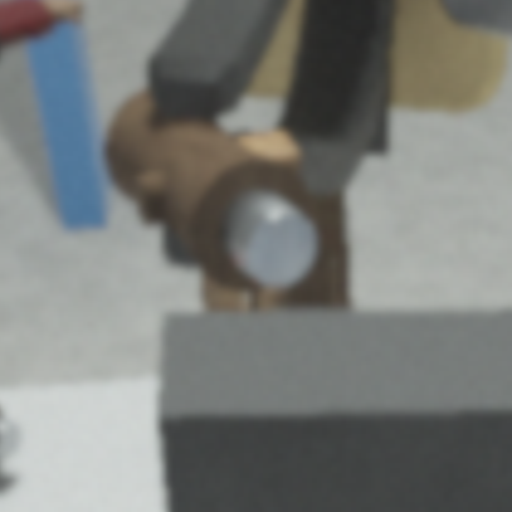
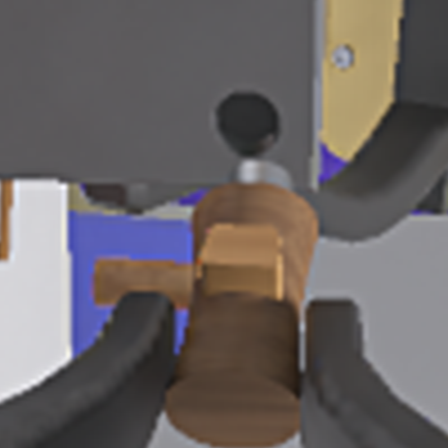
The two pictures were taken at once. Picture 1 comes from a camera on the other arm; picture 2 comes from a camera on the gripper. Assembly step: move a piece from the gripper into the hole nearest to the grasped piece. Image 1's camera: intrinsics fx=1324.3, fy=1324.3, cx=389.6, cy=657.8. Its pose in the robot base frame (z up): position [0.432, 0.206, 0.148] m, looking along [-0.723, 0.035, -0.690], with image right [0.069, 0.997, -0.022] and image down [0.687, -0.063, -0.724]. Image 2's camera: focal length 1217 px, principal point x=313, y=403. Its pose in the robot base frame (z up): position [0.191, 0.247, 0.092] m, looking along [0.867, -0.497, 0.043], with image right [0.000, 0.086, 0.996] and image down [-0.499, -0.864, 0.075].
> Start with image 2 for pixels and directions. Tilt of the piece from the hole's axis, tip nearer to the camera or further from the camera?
Nearer

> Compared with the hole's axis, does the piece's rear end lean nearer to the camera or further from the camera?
Further

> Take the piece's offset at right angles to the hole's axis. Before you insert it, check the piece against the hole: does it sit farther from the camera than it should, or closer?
Closer

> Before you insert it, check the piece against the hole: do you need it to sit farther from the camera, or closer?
Farther
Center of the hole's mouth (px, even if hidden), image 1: x=278, y=405
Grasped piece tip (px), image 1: x=282, y=250
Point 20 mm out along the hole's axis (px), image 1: x=272, y=294
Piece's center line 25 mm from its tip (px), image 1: x=177, y=162
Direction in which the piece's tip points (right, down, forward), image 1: [0.50, 0.58, -0.65]
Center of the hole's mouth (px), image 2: x=246, y=124
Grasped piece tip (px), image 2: x=259, y=184
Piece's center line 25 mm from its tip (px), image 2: x=238, y=374
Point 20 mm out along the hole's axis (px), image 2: x=233, y=183
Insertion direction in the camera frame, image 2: [0.03, -0.52, 0.86]
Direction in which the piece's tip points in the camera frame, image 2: [0.06, -0.83, 0.56]
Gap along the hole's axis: 22.7 mm
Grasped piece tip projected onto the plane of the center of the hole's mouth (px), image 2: x=271, y=117
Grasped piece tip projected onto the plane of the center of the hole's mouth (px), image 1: x=290, y=372

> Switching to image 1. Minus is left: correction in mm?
-1.1 mm
